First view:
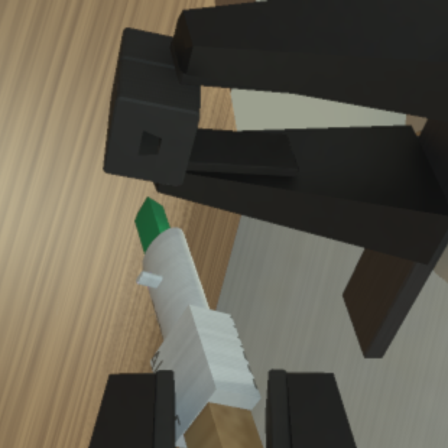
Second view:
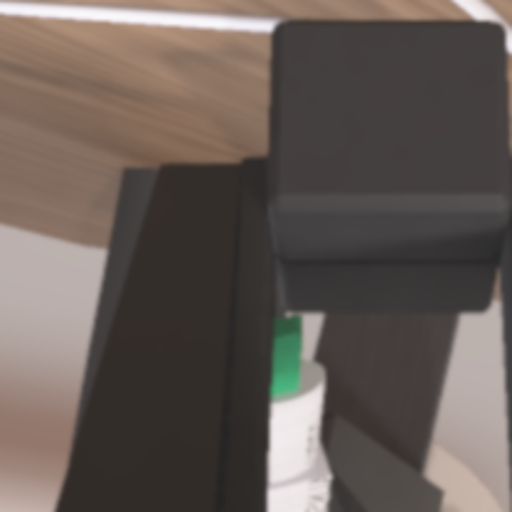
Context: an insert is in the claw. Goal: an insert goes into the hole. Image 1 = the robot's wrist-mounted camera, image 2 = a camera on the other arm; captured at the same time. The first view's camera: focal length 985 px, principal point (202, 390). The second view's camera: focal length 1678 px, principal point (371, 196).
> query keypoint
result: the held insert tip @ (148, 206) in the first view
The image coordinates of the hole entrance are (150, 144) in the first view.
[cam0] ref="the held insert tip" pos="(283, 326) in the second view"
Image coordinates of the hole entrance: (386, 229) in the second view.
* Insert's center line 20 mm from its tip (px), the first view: (174, 290)
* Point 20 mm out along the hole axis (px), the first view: (145, 216)
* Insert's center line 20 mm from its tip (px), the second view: (277, 420)
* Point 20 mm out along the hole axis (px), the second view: (385, 306)
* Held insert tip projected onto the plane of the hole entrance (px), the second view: (267, 218)
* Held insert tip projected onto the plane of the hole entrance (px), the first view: (155, 97)

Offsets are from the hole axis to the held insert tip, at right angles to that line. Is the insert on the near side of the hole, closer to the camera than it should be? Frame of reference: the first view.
Yes

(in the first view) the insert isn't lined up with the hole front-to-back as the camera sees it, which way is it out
forward, toward the camera

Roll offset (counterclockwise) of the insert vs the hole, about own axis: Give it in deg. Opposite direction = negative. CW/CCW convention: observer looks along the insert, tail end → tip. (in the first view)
-17

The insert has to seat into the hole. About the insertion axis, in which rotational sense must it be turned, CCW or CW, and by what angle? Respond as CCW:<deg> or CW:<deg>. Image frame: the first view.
CCW:17

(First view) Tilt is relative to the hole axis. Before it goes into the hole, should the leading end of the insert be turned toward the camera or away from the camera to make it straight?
toward

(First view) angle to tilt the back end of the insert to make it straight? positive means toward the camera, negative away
-3°

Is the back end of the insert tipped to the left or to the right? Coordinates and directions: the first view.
right

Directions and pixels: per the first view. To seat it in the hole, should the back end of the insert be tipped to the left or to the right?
left
